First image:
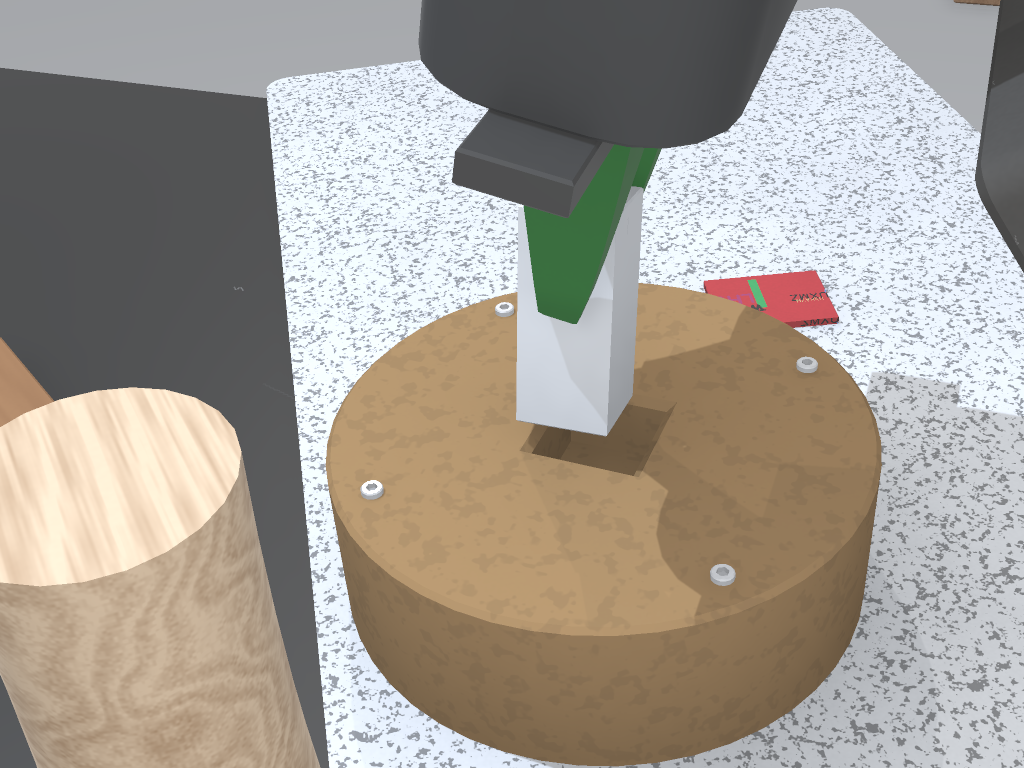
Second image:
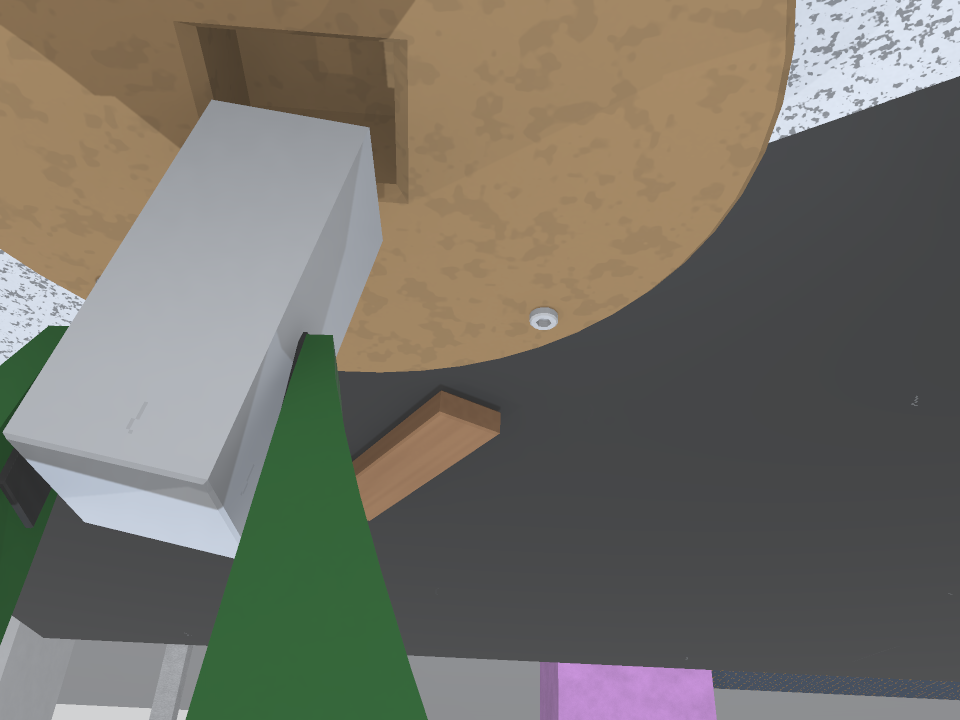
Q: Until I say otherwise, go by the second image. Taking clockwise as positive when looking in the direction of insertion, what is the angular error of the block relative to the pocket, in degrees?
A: -2.8°

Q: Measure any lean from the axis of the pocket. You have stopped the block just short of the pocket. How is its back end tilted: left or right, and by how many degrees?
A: Left, 10.6°

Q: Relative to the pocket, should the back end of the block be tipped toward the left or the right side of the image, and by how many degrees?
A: Toward the right side, 10.6 degrees

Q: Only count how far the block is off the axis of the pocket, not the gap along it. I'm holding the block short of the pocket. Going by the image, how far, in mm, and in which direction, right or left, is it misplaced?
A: 1.3 mm, right

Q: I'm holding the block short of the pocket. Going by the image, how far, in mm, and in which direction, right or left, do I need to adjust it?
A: 1.3 mm, left

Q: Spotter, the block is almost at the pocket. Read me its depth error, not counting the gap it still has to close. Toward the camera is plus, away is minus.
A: -5.0 mm

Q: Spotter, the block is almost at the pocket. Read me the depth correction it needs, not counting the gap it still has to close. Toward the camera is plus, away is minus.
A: +5.0 mm

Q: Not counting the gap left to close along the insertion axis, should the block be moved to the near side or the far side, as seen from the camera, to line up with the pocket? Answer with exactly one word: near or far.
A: near
